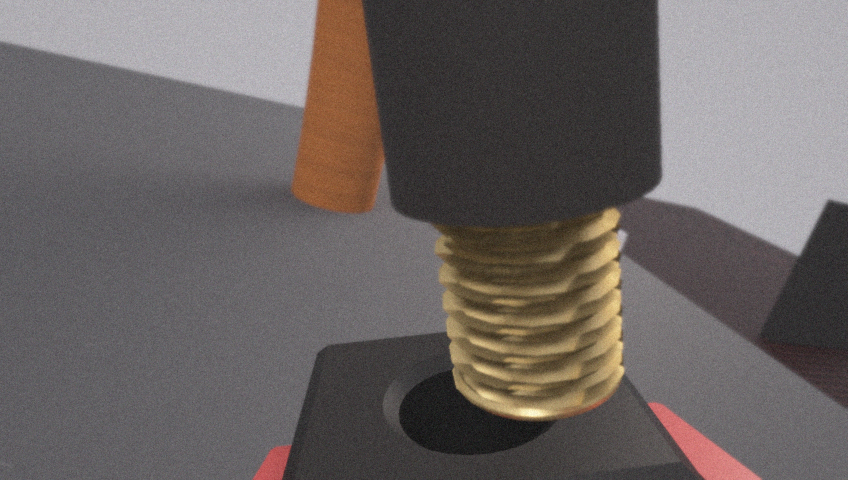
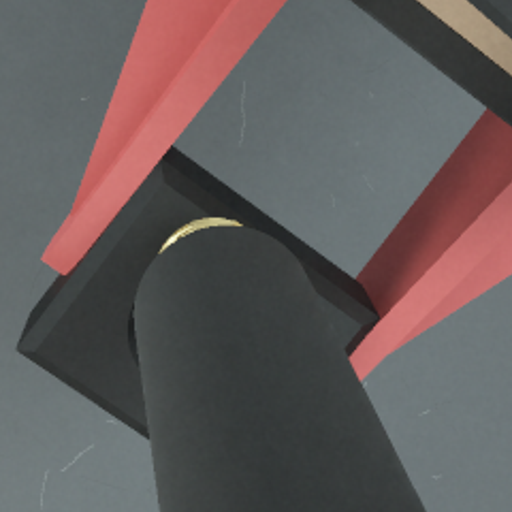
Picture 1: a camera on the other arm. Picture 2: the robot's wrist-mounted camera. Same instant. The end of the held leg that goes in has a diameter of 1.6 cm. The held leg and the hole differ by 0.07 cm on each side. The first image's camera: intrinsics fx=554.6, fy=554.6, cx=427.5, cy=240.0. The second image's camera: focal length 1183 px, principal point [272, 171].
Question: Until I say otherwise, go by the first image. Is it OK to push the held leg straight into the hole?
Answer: Not yet. Tilt the held leg's back end 2 deg right and 2 deg away from the camera, pivoting on its tip. Shift the held leg 6.7 mm left and 8.8 mm away from the camera. Then push it straight in.
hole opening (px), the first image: [472, 394]
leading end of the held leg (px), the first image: [536, 371]
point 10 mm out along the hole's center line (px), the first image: [465, 314]
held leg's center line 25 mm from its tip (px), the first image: [513, 100]
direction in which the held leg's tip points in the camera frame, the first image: [0.14, 0.93, 0.33]
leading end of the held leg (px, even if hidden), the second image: [211, 272]
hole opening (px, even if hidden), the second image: [199, 331]
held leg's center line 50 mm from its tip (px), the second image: [256, 414]
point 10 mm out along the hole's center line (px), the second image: [201, 354]
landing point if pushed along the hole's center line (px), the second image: [210, 257]
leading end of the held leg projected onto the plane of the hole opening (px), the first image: [539, 442]
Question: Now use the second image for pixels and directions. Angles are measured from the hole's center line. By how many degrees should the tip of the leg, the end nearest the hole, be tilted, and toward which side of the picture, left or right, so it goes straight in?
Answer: 3° to the right
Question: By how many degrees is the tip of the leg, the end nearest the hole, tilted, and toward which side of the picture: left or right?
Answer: 3° to the left
